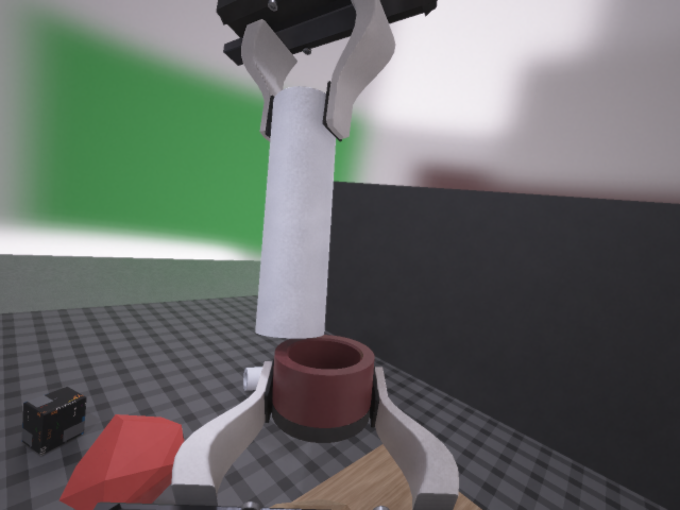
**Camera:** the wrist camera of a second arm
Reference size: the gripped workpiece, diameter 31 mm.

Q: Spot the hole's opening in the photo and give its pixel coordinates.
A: (325, 351)
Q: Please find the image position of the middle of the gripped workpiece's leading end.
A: (290, 332)
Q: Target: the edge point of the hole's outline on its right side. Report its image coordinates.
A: (360, 353)
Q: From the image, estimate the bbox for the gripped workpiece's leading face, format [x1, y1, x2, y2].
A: [255, 327, 324, 338]
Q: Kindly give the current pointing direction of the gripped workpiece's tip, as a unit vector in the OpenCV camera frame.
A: [-0.06, 0.99, -0.08]
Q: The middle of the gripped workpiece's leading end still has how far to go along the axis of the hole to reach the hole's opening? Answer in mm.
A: 4.6 mm
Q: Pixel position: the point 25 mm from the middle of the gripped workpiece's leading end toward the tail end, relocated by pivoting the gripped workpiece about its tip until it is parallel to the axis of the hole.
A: (293, 278)
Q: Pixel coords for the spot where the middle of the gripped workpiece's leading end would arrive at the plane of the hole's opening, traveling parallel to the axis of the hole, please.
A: (289, 341)
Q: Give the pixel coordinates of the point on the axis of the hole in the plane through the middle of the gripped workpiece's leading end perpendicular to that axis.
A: (325, 341)
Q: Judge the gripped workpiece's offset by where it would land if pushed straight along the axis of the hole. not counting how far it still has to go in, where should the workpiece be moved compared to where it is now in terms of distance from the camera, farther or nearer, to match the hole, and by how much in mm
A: nearer, 9.9 mm
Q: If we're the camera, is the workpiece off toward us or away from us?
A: away from us
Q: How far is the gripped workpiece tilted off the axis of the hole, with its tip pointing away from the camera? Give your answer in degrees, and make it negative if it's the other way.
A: -10.5
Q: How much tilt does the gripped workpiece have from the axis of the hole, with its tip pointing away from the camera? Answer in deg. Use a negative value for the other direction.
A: -10.5
